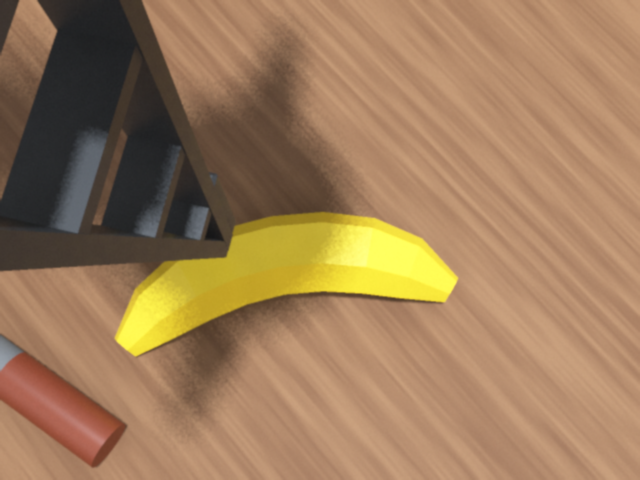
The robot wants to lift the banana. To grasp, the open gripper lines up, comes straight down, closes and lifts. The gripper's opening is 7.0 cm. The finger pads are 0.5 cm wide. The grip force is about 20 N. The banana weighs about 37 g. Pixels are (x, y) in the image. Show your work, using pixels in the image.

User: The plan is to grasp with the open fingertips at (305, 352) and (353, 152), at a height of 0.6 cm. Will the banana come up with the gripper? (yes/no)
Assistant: Way in: clear.
The fingers overlap it by 1.7 cm from their tips.
Width at the pads: 2.7 cm
Once gripped, the pads press on it about 15° from head-on.
Weight: about 37 g
Center of mass: (280, 268), 1.5 cm horizontally from the middle of where it's gripped
The pads can hold that.
Answer: yes
